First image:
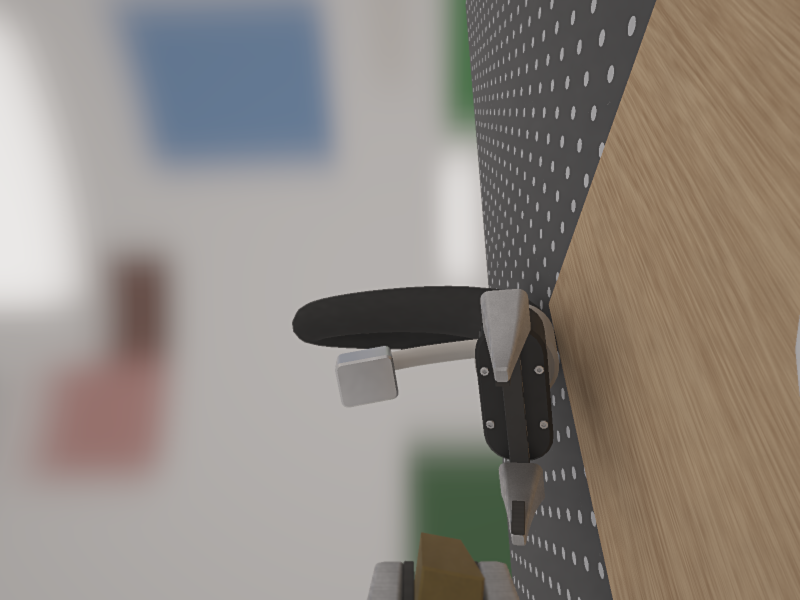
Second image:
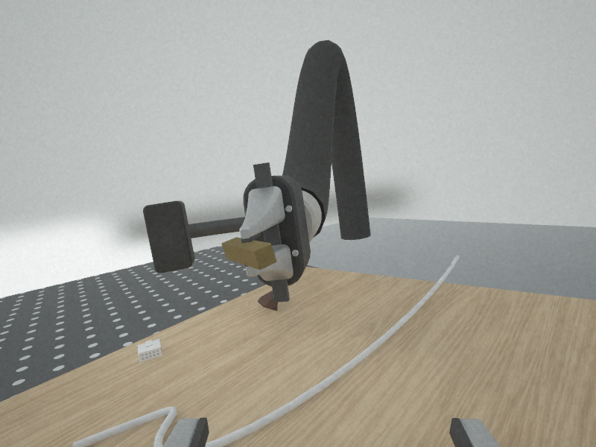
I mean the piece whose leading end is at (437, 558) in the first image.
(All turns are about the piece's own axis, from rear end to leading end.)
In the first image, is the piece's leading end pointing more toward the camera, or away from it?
away
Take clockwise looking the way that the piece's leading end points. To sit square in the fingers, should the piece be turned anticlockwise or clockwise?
anticlockwise
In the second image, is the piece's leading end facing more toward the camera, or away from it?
toward
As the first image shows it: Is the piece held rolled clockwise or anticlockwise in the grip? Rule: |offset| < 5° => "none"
clockwise
